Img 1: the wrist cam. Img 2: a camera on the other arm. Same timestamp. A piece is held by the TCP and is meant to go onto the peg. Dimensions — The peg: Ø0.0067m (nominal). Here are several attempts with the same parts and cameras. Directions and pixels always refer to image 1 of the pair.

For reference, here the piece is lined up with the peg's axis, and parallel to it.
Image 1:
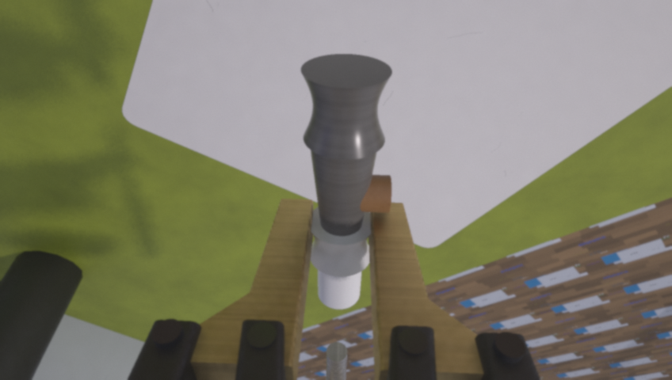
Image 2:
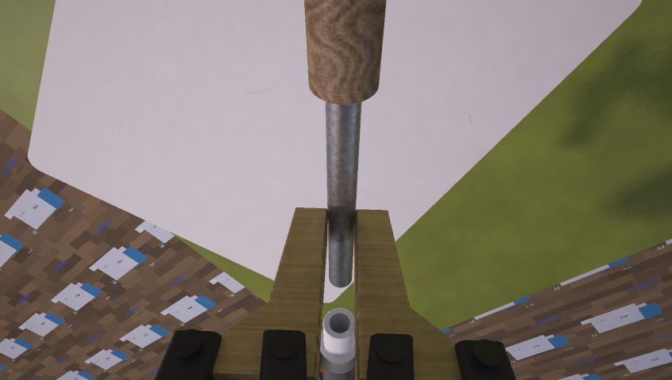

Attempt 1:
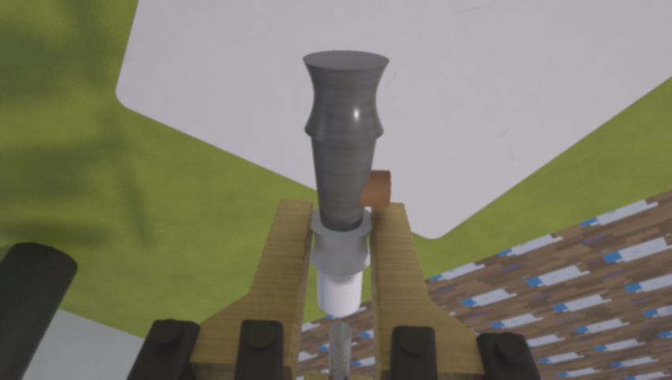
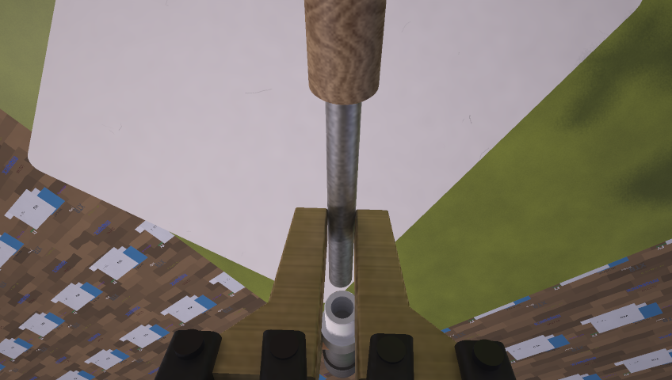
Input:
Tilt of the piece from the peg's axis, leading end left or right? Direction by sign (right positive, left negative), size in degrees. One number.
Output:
0

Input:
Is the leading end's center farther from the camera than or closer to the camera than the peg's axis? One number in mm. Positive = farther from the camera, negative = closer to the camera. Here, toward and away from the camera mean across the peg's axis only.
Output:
-1

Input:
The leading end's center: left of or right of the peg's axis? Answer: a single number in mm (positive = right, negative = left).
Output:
-1

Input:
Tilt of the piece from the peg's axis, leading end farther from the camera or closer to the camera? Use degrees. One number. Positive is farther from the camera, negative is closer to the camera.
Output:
-7

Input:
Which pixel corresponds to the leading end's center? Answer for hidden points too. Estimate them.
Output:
(338,300)

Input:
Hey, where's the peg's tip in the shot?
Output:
(340,331)

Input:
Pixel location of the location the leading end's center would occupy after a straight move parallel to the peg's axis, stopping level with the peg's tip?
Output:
(337,334)

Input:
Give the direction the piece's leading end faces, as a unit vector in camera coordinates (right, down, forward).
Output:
[-0.02, 0.87, 0.50]

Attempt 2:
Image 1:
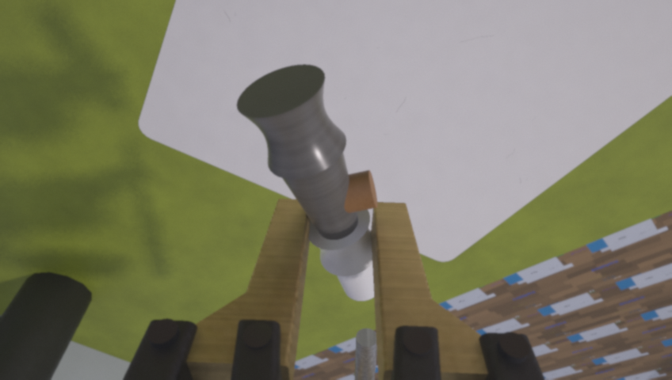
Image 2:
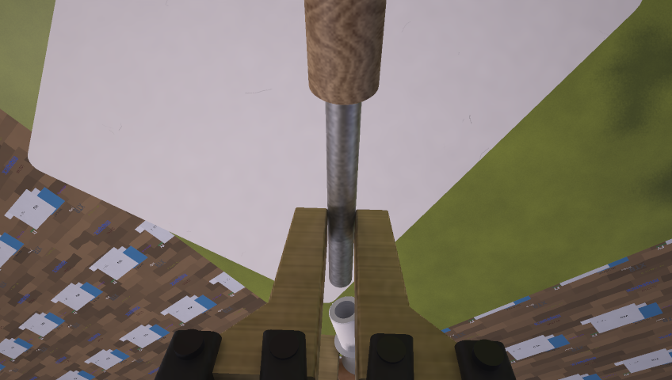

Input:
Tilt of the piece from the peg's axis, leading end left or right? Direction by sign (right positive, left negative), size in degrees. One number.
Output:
15

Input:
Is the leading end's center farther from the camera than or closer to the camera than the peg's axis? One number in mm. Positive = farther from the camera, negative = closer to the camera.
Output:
1

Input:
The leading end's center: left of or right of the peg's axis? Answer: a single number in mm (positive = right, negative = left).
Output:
-2

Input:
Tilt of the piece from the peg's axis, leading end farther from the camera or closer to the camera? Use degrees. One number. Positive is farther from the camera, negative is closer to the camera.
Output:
12

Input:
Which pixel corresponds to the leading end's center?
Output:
(363,283)

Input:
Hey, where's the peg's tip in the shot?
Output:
(366,337)

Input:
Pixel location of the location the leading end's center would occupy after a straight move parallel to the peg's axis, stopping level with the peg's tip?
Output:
(361,333)

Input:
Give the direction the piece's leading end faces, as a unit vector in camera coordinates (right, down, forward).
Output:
[0.28, 0.69, 0.67]

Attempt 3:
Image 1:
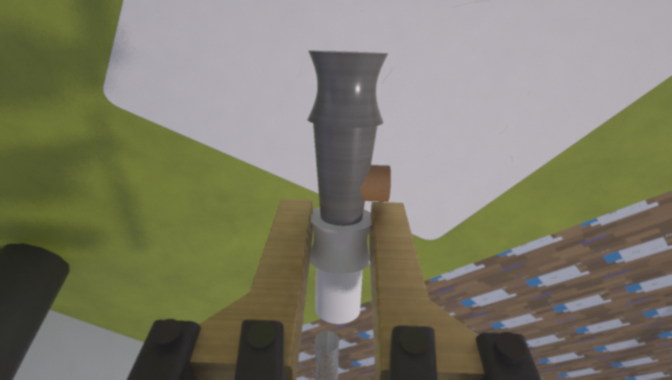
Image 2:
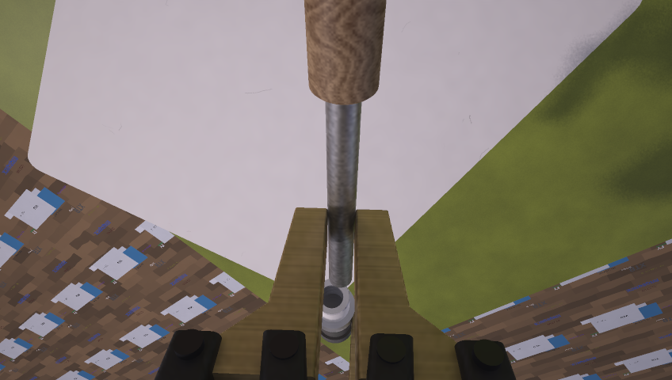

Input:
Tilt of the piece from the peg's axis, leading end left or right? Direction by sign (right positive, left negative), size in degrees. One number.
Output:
-1

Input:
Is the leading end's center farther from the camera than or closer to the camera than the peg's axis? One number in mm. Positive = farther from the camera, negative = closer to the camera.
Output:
1

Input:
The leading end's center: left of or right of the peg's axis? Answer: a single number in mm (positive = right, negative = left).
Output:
3

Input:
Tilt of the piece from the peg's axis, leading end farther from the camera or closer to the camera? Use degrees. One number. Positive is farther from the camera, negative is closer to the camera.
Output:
-18

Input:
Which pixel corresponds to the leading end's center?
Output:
(337,310)

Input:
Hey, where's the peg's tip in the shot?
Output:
(326,341)

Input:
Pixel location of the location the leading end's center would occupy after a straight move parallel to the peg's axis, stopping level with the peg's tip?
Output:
(336,338)

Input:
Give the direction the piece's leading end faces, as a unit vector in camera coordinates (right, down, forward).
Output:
[-0.03, 0.94, 0.34]

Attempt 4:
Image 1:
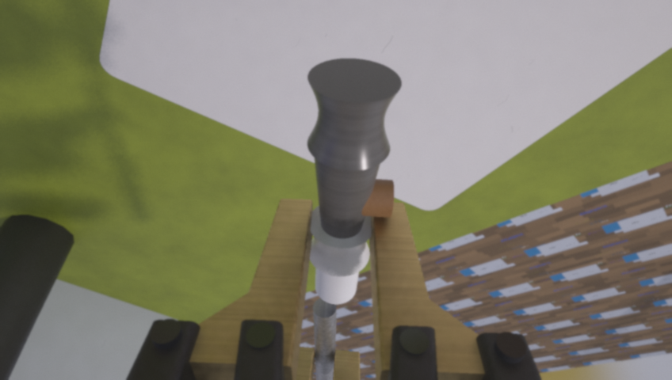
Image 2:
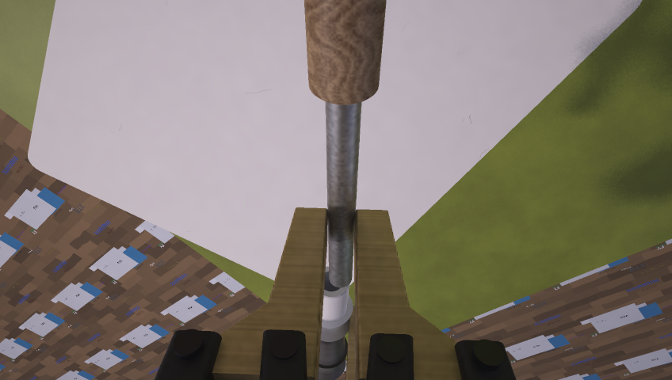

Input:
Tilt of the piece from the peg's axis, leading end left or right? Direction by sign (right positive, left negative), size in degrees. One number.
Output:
-2

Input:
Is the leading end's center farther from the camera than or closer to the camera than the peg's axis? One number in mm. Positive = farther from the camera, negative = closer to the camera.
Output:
2

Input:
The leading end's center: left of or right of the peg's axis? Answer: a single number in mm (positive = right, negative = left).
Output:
3

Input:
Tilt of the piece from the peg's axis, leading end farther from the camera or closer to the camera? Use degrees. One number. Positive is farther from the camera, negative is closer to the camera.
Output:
1

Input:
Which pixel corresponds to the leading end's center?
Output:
(335,286)

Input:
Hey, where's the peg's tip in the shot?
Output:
(324,307)

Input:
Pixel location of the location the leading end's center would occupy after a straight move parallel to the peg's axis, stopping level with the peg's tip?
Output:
(335,300)

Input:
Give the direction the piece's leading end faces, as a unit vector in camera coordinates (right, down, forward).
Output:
[-0.05, 0.74, 0.67]
